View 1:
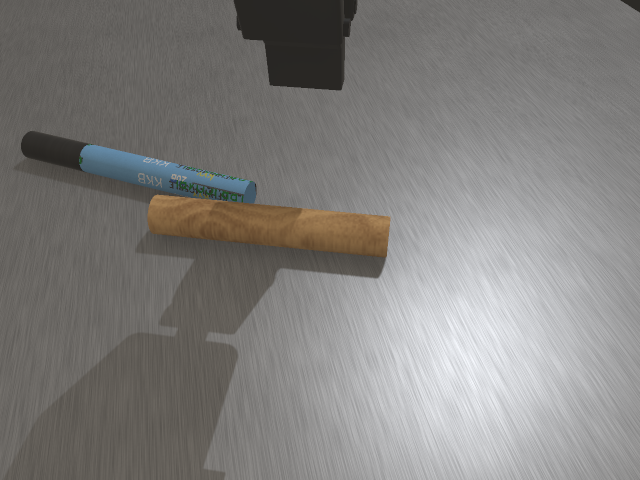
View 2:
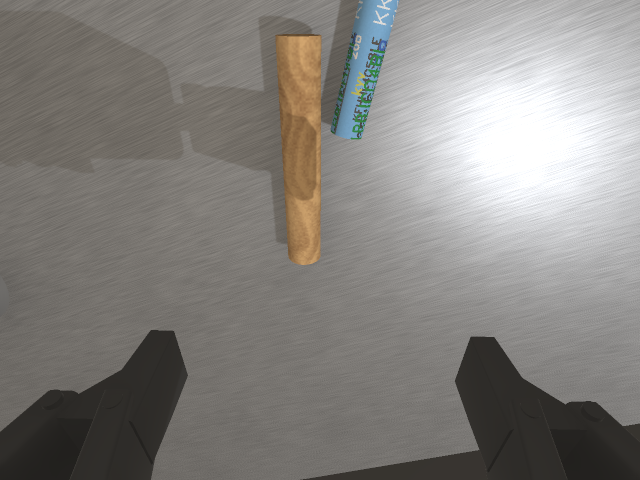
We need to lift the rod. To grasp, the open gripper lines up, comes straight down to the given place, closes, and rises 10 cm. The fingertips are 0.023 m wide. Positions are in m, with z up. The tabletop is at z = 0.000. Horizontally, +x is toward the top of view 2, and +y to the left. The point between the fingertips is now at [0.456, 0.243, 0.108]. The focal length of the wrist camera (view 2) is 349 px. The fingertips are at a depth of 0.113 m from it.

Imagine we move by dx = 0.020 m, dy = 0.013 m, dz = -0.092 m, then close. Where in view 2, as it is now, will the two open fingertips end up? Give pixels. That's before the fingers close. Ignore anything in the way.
[211, 182] and [387, 185]

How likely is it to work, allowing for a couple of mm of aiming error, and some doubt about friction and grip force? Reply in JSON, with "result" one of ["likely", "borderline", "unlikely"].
{"result": "borderline"}
